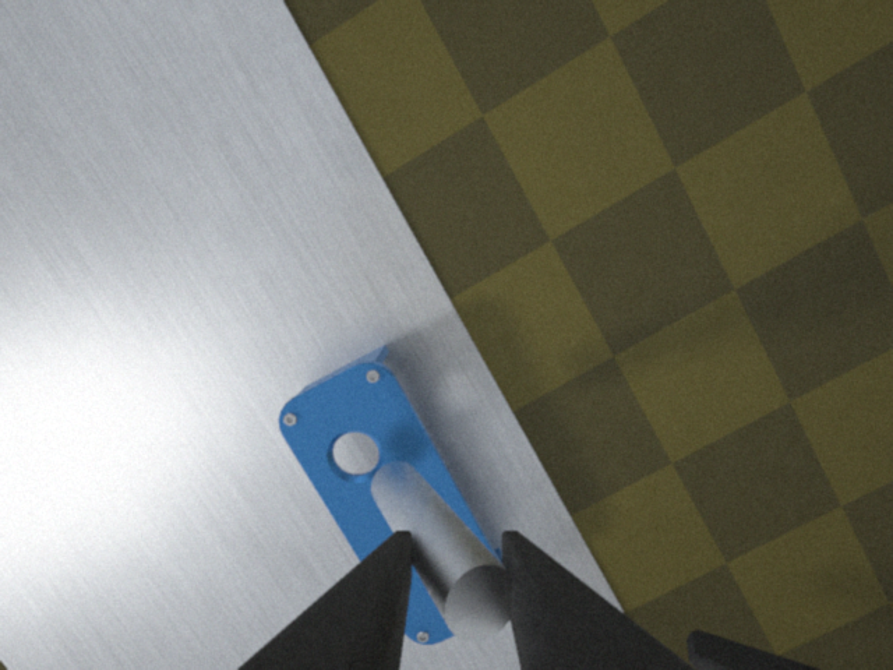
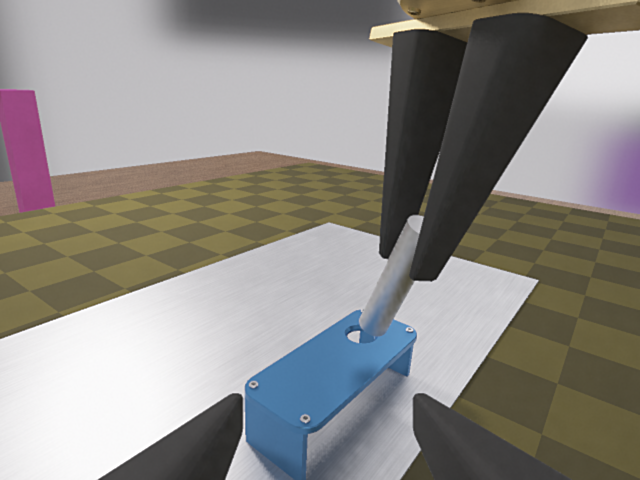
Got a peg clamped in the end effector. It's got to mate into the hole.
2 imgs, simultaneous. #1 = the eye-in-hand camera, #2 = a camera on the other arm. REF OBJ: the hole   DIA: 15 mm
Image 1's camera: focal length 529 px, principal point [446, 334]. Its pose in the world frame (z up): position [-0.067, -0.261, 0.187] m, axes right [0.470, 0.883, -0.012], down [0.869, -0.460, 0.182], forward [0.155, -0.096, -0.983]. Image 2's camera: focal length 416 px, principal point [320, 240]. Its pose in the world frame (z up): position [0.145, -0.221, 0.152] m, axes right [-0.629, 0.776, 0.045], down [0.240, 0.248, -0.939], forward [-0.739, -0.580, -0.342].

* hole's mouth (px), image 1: [354, 456]
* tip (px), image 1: [395, 485]
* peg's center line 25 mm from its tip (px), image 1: [421, 520]
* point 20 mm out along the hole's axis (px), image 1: [341, 485]
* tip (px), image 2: [373, 324]
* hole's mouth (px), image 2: [361, 333]
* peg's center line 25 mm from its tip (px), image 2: [391, 289]
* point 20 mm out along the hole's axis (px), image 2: [364, 300]
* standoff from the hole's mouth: 14.6 mm
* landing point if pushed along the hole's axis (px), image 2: [370, 349]
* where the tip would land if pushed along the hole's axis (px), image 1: [400, 464]
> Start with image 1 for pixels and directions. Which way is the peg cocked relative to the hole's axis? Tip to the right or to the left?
left
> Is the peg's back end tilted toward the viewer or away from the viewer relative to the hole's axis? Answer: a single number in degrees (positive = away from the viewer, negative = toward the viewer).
-12
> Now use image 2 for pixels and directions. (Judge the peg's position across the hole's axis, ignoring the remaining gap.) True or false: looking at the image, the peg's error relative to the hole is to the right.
True
